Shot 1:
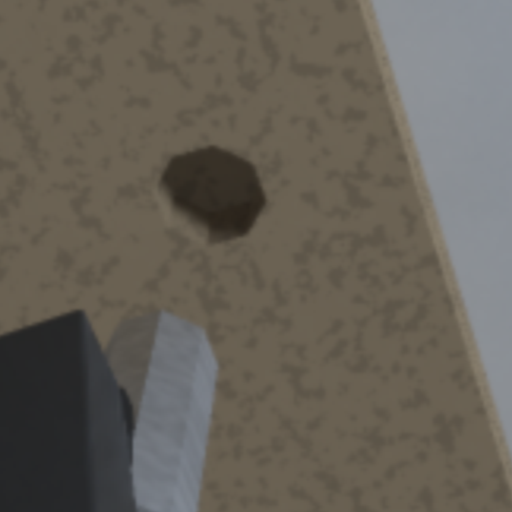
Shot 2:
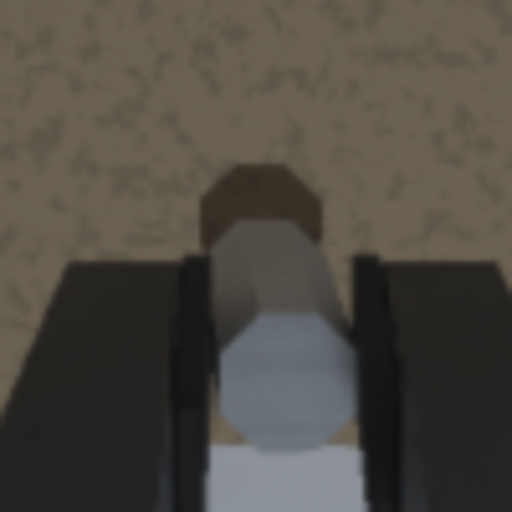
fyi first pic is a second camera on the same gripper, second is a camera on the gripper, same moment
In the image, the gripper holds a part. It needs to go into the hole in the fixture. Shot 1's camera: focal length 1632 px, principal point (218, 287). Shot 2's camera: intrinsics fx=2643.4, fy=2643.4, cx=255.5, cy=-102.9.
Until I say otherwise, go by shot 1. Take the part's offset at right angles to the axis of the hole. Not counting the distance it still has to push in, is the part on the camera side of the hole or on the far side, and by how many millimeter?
On the far side, 0.9 mm.

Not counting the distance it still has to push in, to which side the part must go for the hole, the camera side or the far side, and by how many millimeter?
To the camera side, 0.9 mm.

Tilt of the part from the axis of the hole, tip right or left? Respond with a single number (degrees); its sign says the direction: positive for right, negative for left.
+1.6

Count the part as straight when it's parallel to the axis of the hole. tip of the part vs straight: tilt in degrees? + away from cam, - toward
+2.7°

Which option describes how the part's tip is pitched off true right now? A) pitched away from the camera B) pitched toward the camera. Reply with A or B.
A

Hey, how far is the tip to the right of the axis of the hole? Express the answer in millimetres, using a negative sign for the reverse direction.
-2.3

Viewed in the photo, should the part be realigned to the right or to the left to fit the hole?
Right
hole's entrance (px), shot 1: (210, 196)
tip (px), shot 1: (159, 361)
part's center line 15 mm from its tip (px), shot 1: (136, 470)
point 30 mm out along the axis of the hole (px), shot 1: (187, 379)
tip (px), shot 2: (264, 279)
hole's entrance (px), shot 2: (260, 223)
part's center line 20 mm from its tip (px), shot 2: (284, 361)
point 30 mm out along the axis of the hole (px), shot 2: (262, 328)
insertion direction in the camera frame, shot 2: [0.00, -0.11, 0.99]
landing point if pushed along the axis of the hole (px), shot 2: (263, 192)
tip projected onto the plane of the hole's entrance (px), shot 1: (183, 202)
